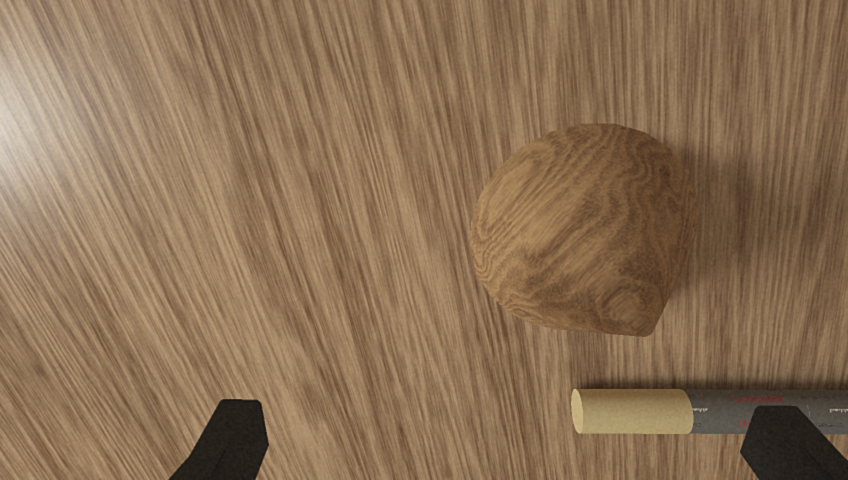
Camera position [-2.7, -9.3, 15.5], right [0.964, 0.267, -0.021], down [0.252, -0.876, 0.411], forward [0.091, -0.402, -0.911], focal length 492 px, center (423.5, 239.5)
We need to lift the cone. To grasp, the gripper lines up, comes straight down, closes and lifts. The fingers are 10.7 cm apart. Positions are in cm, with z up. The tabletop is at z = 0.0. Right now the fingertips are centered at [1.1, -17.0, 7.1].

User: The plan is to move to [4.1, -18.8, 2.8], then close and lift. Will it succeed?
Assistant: No

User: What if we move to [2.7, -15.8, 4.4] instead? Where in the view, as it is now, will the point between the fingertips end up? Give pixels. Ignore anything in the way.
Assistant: [562, 331]

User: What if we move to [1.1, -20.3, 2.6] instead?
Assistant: [454, 397]

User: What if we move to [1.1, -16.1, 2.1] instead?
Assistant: [492, 282]
